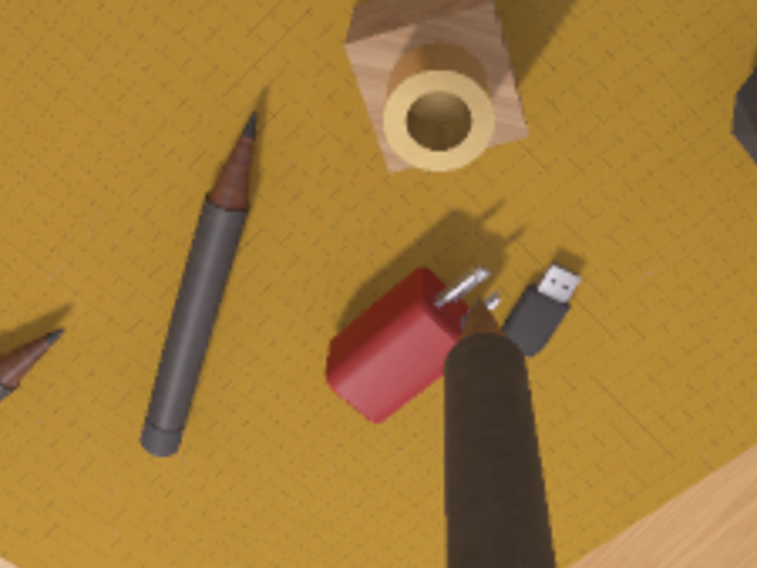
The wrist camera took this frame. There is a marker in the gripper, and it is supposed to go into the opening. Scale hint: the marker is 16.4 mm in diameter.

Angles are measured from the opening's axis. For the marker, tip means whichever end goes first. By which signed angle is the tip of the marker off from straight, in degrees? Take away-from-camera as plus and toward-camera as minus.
+6°
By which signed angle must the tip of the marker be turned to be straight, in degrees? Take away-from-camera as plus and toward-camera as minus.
-6°
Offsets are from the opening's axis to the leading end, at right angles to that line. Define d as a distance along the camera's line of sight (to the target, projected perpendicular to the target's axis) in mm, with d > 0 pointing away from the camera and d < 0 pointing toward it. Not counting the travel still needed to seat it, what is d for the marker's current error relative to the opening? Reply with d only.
17.7
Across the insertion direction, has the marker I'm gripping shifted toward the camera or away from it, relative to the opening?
It has shifted away from the camera.
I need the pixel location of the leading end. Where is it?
(479, 300)
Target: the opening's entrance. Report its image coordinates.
(438, 121)
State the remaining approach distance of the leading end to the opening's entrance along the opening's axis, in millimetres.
Hard to tell at this size: roughly 53 to 85 mm. A closer look would settle it.
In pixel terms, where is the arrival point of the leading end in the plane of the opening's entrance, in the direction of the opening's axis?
(470, 179)
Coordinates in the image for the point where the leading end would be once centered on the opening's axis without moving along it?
(440, 230)
